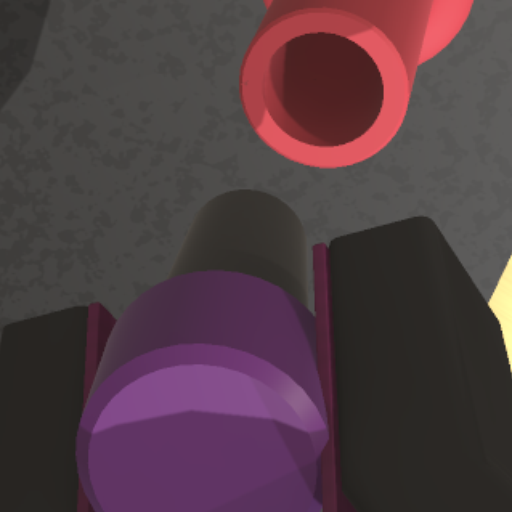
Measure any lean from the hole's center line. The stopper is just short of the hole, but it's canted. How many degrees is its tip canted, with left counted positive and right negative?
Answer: +4.1°

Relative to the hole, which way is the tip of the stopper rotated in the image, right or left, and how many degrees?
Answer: Left, 4.1 degrees

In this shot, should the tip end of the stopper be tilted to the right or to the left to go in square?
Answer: It should be tilted to the right.

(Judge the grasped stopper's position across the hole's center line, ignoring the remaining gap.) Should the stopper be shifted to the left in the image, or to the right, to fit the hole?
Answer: It should be shifted to the right.

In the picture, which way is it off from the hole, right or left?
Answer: left

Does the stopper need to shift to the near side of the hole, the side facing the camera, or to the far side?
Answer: near

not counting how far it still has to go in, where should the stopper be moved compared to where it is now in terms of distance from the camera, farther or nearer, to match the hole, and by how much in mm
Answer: nearer, 2 mm

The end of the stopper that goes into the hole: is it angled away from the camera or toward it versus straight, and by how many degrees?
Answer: Away from the camera, 3.7°
